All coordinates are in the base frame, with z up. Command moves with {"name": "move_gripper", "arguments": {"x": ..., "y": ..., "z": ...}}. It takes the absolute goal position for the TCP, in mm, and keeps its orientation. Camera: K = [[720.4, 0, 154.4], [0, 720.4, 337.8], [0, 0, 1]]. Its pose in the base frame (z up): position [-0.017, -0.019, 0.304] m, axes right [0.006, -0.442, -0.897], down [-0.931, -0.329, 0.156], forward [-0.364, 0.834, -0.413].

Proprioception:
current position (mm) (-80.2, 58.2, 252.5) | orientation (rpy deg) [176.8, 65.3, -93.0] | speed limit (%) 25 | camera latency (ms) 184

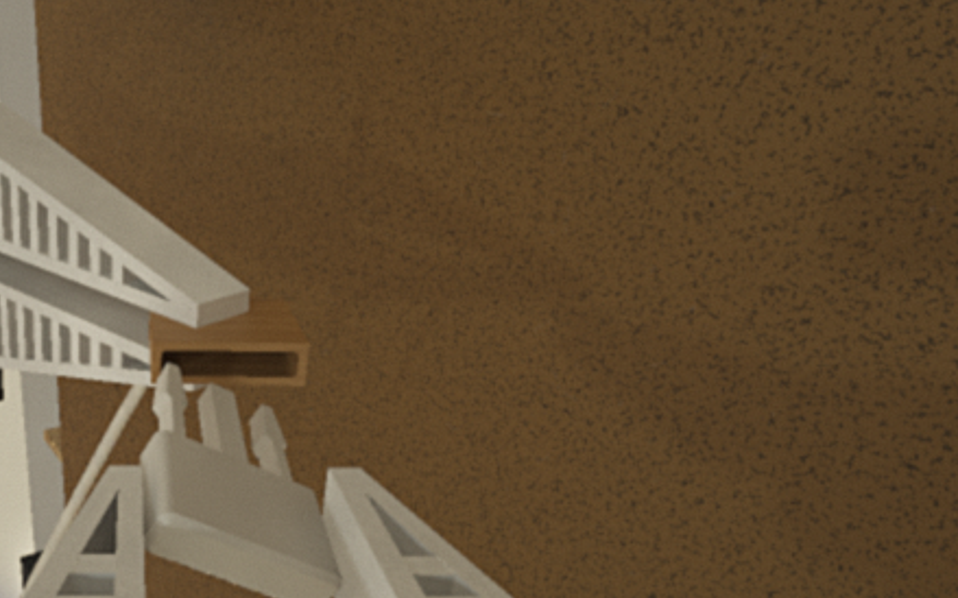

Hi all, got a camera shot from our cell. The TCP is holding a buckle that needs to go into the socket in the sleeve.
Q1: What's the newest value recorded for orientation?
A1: [176.8, 65.3, -93.0]
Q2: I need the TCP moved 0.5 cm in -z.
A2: {"name": "move_gripper", "arguments": {"x": -80.2, "y": 58.2, "z": 247.5}}
